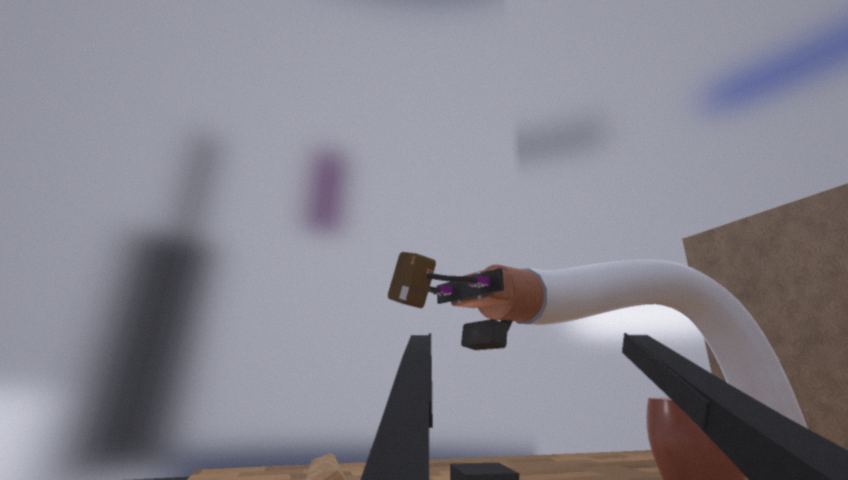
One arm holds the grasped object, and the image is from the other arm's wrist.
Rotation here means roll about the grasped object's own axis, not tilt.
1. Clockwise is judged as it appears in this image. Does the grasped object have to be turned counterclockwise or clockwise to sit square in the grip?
counterclockwise
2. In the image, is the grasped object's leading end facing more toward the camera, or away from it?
toward
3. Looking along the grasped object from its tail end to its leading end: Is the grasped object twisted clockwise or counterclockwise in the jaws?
counterclockwise
